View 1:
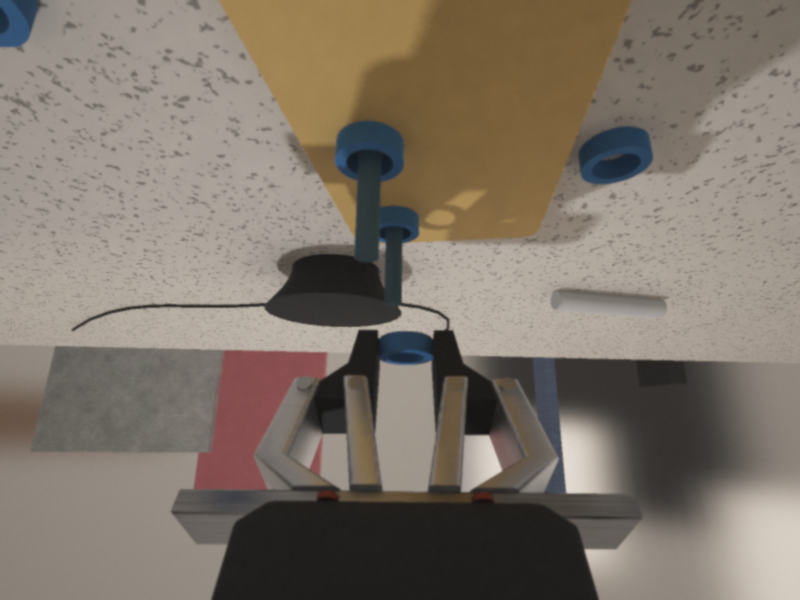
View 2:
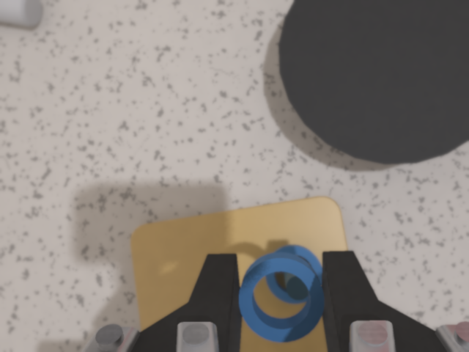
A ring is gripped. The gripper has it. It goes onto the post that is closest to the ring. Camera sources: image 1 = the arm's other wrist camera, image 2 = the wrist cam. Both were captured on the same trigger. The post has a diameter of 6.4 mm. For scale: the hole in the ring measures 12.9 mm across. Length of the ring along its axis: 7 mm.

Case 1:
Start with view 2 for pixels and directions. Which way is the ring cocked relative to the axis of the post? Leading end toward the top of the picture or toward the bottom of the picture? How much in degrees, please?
7.5° up
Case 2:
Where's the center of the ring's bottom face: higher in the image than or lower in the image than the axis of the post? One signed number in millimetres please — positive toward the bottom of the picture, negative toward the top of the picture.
-1.1
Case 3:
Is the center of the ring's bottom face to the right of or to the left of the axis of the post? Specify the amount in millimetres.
4.7 mm left
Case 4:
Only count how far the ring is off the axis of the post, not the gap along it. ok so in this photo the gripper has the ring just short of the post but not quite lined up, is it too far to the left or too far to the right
too far to the left
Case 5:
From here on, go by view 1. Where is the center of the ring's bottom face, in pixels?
(405, 339)
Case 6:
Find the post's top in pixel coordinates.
(393, 304)
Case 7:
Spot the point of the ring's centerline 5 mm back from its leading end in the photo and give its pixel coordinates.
(405, 353)
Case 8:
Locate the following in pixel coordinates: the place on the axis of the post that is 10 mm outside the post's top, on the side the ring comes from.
(392, 332)
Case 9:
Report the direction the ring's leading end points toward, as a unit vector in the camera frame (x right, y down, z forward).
[0.01, -0.92, 0.40]
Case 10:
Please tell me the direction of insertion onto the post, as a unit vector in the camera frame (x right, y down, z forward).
[0.01, -0.96, 0.28]
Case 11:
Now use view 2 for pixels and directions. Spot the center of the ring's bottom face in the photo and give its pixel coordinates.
(280, 291)
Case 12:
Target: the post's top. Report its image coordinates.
(298, 288)
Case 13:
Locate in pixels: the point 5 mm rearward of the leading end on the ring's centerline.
(281, 298)
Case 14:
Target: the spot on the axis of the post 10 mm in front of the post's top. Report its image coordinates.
(300, 294)
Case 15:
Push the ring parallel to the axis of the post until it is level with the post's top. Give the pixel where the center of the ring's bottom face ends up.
(280, 283)
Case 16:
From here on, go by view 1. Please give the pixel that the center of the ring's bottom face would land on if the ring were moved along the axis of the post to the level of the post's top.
(406, 305)
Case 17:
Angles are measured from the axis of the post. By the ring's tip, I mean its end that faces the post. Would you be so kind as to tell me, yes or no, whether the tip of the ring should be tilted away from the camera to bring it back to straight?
No
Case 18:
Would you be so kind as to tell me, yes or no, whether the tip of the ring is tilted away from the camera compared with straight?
Yes
